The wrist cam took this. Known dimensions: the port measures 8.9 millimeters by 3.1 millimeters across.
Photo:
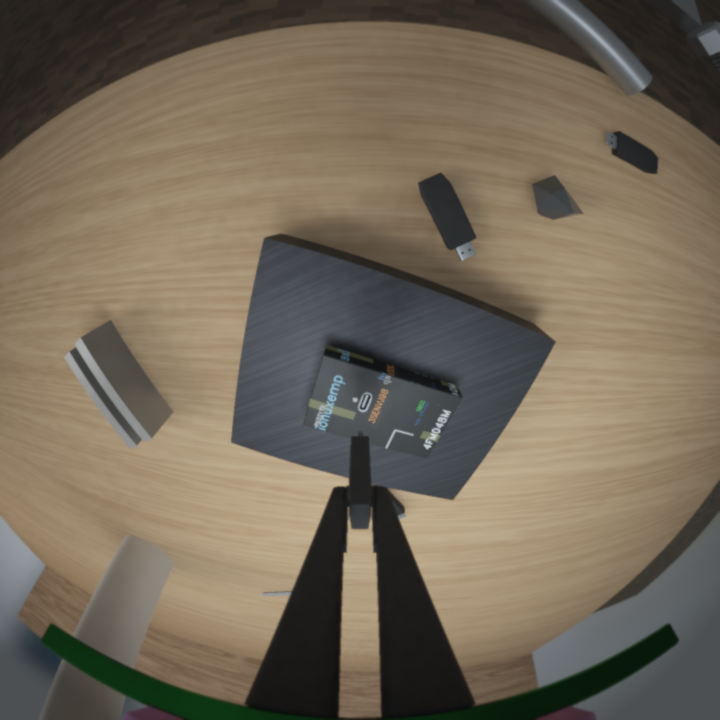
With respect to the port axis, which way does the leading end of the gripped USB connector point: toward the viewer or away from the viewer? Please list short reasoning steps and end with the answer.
Leading end at (359, 440)
30 mm back along its center line: (359, 493)
If it were straight, that would be at (355, 501)
The difference has a component of 7.1 px toward the viewer
At about 1.99 px/mm, that's 7.1 / 1.99 = 3.6 mm
Its back end leans asin(3.6 / 30) = 7° that way, so its leading end points away from the viewer
So: Away
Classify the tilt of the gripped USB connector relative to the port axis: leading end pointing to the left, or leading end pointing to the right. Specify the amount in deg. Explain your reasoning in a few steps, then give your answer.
Leading end at (359, 440)
30 mm back along its center line: (359, 493)
If it were straight, that would be at (355, 501)
The difference has a component of 3.9 px to the right
At about 3.25 px/mm, that's 3.9 / 3.25 = 1.2 mm
Its back end leans asin(1.2 / 30) = 2° that way, so its leading end points to the left
So: 2° left
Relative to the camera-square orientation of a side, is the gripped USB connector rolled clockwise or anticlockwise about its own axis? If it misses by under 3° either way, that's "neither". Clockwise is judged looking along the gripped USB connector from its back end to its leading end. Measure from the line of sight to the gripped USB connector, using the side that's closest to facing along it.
neither
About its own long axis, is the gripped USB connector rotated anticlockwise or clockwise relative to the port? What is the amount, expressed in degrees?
18° anticlockwise
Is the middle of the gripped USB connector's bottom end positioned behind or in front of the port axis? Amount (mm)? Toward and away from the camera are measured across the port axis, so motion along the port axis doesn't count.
5.0 mm behind
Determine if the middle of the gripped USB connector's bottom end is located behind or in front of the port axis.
Behind
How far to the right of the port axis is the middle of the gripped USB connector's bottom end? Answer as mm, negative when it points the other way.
-1.0
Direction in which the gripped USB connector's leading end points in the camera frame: [0.00, -0.33, 0.94]
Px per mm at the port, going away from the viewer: 2.0
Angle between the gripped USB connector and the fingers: 0°
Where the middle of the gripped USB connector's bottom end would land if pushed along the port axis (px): (362, 411)
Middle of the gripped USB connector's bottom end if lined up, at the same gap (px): (363, 430)
